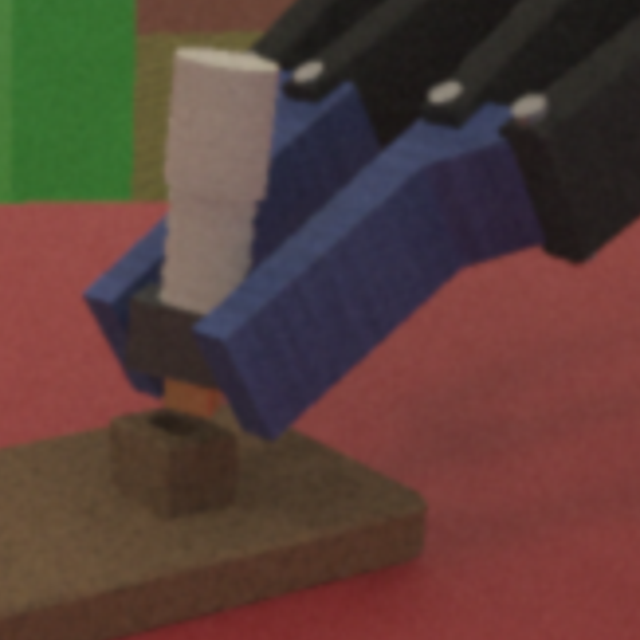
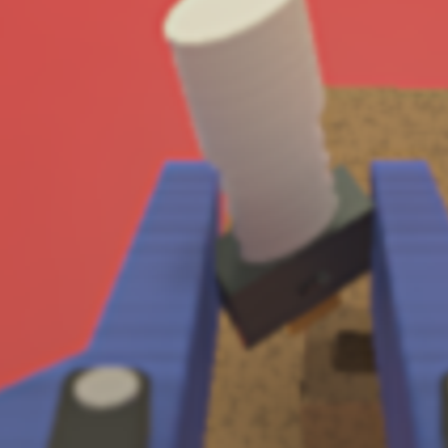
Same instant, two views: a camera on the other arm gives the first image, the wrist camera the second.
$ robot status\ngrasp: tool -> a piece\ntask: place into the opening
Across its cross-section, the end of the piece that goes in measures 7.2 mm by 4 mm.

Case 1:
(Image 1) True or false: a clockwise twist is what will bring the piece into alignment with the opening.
True

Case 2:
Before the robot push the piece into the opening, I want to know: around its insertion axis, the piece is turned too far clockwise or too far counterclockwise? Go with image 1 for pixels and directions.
Too far counterclockwise

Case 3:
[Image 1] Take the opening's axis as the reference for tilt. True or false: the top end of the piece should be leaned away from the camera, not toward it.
True

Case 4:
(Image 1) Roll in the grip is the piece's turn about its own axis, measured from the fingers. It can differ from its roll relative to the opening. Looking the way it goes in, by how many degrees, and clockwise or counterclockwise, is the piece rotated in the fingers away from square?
It's rotated 30° counterclockwise away from square.

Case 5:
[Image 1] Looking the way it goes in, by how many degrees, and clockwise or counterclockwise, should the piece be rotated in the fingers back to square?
It should be rotated 30° clockwise back to square.

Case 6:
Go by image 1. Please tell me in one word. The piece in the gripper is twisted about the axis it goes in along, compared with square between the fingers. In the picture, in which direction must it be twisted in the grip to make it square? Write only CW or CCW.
CW

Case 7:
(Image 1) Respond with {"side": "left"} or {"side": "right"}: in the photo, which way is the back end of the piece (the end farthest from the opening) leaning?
{"side": "right"}

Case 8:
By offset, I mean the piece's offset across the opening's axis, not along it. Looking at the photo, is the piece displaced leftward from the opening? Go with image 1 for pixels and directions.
No

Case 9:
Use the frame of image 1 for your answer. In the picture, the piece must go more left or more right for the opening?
More left

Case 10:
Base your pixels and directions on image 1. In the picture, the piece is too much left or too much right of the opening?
Too much right

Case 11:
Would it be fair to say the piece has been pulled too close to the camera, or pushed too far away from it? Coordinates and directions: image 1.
pulled

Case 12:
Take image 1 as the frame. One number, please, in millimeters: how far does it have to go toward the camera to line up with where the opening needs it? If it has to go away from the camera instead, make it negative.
-6.6 mm

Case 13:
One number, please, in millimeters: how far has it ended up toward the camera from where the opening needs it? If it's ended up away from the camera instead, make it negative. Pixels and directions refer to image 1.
+6.6 mm
